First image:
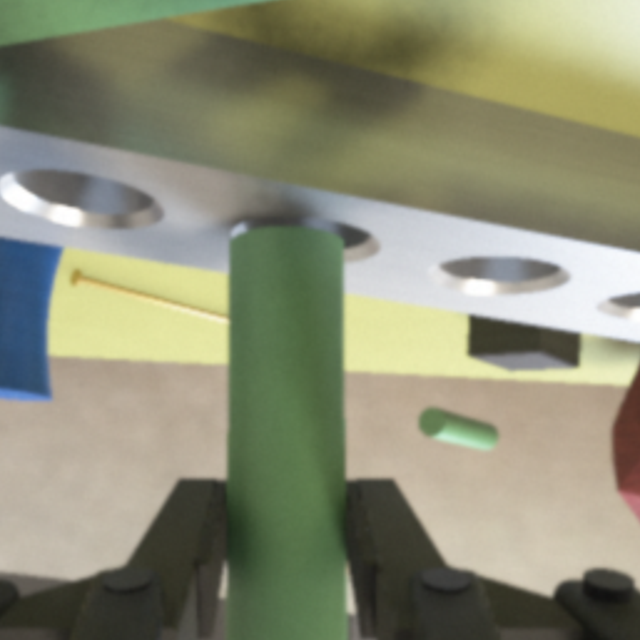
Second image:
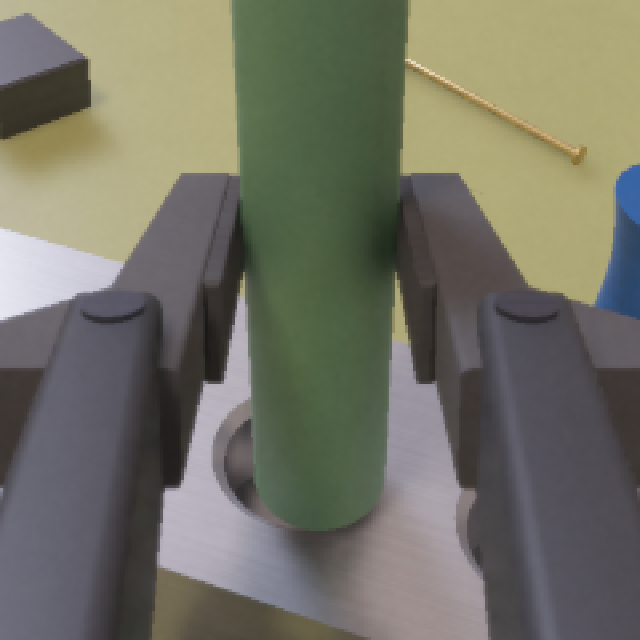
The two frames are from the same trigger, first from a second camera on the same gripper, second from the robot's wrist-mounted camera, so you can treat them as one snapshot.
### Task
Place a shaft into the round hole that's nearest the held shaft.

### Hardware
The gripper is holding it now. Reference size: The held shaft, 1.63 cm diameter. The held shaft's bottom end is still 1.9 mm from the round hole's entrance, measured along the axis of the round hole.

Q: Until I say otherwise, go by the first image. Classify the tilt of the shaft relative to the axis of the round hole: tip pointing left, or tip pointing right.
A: Left
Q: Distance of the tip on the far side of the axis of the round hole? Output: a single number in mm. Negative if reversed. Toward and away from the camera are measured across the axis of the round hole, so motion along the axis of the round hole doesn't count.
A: -3.9
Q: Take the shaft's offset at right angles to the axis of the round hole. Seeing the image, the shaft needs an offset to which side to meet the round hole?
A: The right
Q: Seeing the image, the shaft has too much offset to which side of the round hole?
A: The left
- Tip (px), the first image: [286, 245]
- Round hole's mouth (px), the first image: [306, 242]
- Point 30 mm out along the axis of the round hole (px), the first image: [288, 446]
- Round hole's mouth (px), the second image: [297, 454]
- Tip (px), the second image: [320, 472]
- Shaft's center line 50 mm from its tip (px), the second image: [320, 146]
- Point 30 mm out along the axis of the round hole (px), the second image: [317, 281]
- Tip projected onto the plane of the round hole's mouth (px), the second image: [318, 482]
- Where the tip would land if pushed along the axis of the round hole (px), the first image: [287, 232]
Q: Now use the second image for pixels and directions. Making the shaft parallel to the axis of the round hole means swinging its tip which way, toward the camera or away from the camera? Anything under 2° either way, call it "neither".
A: neither
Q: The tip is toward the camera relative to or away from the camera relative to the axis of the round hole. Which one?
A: Toward
